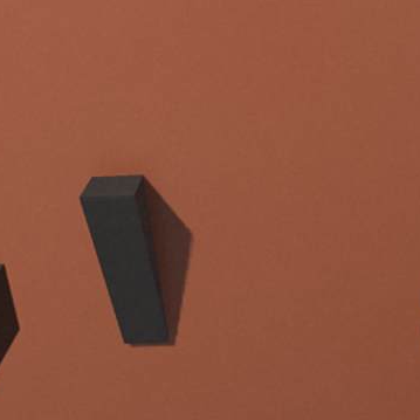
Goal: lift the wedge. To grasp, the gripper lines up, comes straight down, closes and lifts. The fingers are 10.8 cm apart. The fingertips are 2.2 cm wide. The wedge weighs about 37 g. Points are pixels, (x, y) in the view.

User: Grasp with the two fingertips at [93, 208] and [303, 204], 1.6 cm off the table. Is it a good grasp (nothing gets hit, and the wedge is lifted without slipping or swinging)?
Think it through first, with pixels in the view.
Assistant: Way in: a finger hits the wedge at [86, 197].
Answer: No.
